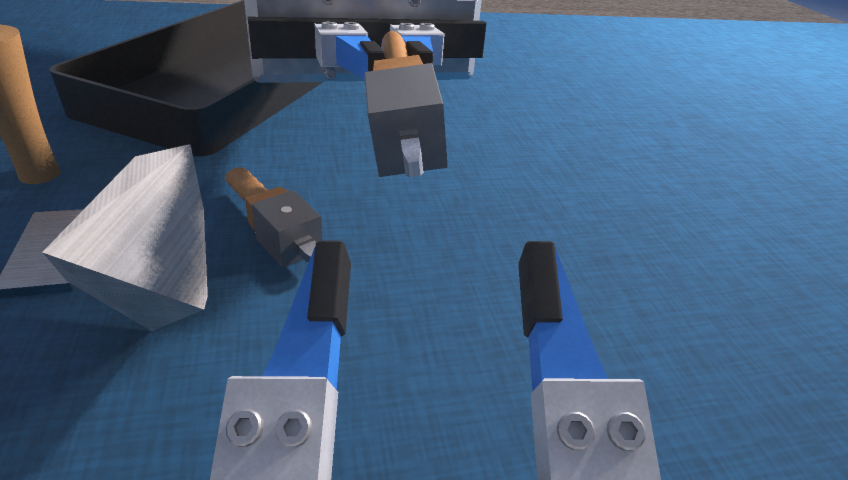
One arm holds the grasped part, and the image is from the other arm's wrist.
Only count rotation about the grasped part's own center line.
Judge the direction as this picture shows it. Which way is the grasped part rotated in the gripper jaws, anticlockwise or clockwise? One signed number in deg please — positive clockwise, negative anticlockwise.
-11
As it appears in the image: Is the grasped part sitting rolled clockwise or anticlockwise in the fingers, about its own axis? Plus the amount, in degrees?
11° anticlockwise
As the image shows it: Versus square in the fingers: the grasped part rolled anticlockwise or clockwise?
Anticlockwise
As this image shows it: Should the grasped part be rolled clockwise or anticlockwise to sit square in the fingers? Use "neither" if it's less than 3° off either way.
Clockwise
